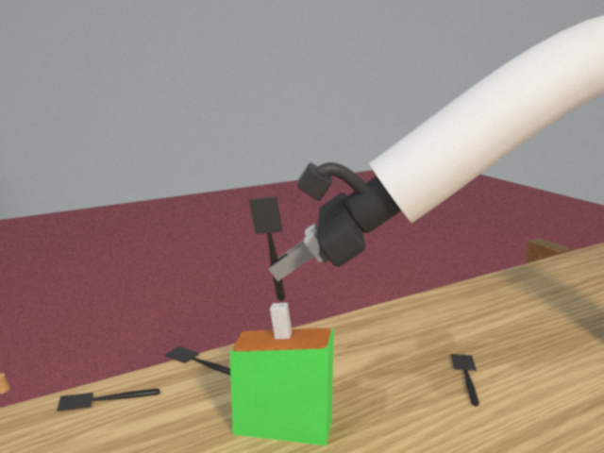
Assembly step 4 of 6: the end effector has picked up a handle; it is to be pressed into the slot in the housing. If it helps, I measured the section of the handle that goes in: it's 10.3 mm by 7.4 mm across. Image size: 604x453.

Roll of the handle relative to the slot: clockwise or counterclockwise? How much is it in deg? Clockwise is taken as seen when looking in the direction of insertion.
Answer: Hard to tell from this view: probably between 24 degrees clockwise and 27 degrees counterclockwise. A closer look or another angle would help.
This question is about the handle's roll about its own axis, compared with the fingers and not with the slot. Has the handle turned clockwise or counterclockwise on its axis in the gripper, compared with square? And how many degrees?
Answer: Unclear from this view: somewhere between 50 degrees clockwise and 1 degree counterclockwise. I'd look again from closer, or from another side.
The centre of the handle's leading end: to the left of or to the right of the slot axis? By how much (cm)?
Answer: Right, 0.43 cm
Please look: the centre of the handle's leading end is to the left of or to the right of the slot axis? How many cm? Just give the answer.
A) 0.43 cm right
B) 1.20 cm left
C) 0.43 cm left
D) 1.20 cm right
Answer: A
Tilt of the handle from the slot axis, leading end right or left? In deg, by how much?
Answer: Right, 1 degree
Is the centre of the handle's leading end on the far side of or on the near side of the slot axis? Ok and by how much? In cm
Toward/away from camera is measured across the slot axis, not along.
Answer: Can't tell exactly from this view: somewhere between 0.00 cm and 1.20 cm to the far side. I'd look again from closer, or from another side.
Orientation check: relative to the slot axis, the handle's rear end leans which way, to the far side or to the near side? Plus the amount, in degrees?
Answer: Near side, 5 degrees
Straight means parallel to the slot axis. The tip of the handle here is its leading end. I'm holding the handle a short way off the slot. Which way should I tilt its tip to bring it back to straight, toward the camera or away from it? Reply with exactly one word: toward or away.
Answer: toward
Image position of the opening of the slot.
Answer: (278, 305)
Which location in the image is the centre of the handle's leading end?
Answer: (281, 300)
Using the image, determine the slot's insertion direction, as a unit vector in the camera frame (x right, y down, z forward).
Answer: [0.13, 0.95, 0.28]
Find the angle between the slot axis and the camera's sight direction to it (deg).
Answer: 67 degrees
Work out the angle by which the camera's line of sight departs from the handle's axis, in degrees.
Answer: 62 degrees
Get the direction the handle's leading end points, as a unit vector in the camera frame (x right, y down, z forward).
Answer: [0.15, 0.92, 0.37]
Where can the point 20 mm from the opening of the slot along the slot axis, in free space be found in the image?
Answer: (276, 289)
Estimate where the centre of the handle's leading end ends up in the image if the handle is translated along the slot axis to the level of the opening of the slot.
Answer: (282, 302)
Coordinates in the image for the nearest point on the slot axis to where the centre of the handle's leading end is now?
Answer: (278, 303)
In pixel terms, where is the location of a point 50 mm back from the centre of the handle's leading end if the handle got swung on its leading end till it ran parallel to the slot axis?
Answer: (275, 258)
